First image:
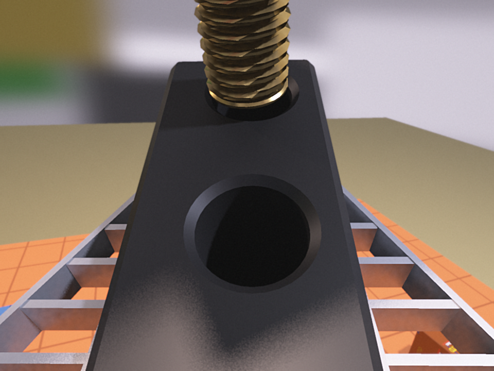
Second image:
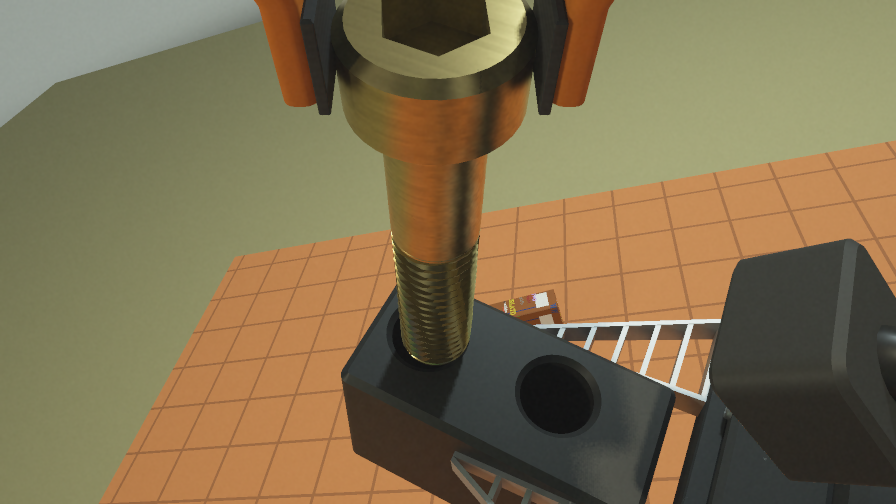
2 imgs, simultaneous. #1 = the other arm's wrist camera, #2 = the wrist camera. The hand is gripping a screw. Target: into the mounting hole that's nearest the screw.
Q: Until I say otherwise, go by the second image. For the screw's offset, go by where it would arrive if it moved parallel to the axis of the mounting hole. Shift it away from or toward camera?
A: Away
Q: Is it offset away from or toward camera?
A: Toward
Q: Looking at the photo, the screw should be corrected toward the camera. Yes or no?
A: No
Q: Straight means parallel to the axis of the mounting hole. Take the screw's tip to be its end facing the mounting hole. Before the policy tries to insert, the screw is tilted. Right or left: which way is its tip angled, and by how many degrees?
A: Right, 3 degrees
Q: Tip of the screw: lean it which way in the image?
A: Left
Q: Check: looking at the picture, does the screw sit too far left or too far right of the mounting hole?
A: Too far right
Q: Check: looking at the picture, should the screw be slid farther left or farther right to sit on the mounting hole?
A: Farther left
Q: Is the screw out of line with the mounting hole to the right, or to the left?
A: right
